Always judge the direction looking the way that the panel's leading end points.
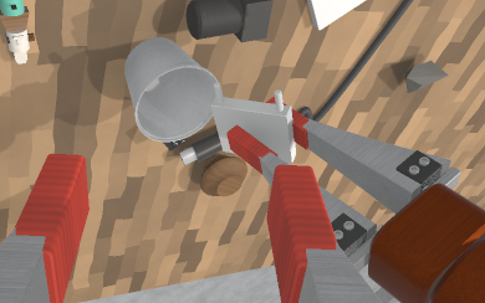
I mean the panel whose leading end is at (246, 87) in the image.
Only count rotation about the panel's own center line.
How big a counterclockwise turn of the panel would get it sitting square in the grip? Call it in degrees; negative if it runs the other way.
28
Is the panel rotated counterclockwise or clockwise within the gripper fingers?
clockwise
